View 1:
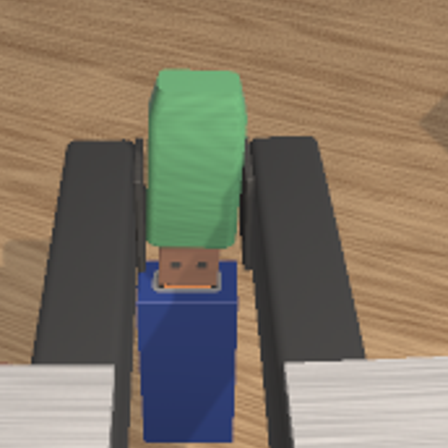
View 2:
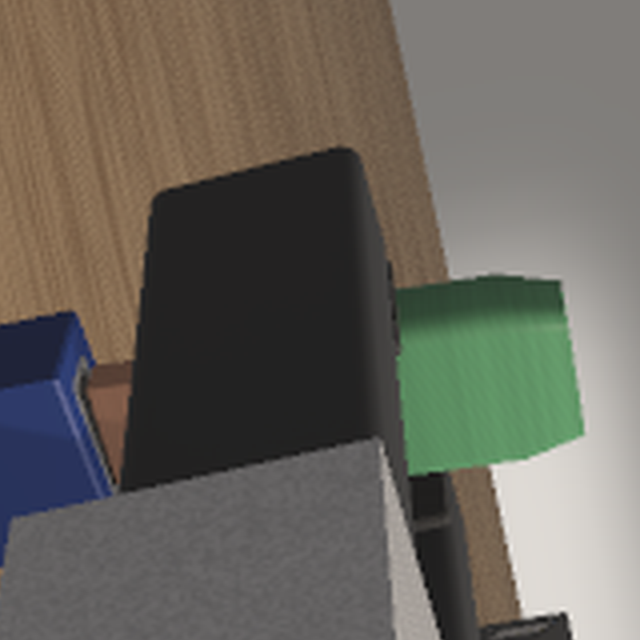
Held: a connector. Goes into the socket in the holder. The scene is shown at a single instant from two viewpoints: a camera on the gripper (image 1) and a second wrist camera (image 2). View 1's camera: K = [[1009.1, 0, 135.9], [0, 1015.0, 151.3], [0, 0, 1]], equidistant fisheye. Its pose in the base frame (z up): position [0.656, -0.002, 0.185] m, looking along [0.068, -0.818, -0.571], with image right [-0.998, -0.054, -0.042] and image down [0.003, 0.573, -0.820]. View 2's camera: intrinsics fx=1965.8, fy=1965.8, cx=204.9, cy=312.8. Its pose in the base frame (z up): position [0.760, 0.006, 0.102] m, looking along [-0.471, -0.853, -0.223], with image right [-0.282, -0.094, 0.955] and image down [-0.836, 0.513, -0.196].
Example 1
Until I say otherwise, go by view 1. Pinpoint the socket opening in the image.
[187, 280]

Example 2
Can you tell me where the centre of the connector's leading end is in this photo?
[187, 278]

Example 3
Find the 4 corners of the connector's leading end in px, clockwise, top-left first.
[158, 270], [216, 272], [216, 286], [158, 285]

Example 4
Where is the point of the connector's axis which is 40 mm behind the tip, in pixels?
[197, 114]

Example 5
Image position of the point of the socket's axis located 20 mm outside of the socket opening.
[186, 203]

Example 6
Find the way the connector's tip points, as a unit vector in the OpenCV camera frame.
[-0.02, 0.82, 0.57]

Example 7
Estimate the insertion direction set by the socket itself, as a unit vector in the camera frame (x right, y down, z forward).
[0.04, 0.82, 0.57]

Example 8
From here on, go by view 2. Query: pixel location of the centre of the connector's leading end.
[103, 425]

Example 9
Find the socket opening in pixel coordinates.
[99, 426]

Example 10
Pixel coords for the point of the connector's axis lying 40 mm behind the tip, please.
[500, 368]

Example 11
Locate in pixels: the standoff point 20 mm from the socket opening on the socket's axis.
[290, 389]

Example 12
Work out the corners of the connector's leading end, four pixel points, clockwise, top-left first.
[91, 364], [121, 459], [115, 486], [85, 390]

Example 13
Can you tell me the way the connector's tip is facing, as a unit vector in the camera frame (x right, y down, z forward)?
[-0.97, 0.15, 0.20]

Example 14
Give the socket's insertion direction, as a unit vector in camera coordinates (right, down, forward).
[-0.95, 0.20, 0.22]

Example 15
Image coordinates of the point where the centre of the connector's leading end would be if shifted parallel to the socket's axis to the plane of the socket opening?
[99, 426]

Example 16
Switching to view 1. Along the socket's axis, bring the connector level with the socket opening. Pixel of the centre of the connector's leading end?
[187, 280]

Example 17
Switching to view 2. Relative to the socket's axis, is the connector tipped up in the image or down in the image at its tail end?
down

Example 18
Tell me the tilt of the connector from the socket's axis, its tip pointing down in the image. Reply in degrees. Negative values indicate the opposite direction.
-2.8

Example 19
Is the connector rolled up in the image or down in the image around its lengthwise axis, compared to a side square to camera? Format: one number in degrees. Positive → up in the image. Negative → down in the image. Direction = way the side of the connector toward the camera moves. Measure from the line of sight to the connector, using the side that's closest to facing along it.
-34.0

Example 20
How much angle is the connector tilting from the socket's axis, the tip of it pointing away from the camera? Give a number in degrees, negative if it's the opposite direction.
-1.8

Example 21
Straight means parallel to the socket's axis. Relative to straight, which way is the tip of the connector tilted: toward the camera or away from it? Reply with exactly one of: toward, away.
toward

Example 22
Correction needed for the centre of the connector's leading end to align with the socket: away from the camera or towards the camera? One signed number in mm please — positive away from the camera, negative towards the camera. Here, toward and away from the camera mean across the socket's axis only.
0
